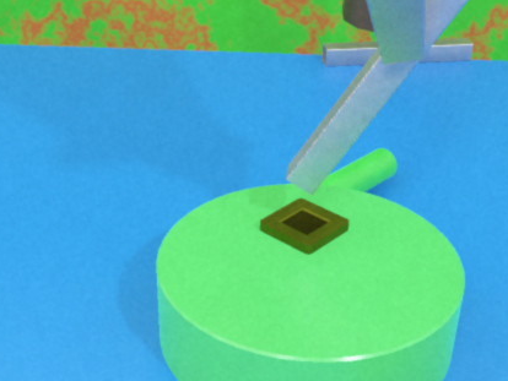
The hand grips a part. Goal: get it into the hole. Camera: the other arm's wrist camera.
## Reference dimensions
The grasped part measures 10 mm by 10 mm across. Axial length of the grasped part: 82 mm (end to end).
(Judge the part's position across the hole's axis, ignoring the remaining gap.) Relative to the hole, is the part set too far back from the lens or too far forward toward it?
Too far back from the lens, 1.8 mm.

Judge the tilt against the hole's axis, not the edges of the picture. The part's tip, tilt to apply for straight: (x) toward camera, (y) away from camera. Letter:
x

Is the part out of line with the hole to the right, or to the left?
left

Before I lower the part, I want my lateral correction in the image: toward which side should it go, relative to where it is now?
The right.

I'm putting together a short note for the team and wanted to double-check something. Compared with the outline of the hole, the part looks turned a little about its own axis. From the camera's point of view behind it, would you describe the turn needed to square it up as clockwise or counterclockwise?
Clockwise

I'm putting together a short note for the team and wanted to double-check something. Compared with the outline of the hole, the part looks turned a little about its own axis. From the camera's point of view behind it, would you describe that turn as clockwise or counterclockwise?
Counterclockwise

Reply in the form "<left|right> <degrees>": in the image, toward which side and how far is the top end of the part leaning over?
right 30.6

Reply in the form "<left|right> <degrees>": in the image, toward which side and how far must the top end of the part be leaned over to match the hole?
left 30.6

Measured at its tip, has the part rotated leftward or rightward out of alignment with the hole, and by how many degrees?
Leftward, 30.6°
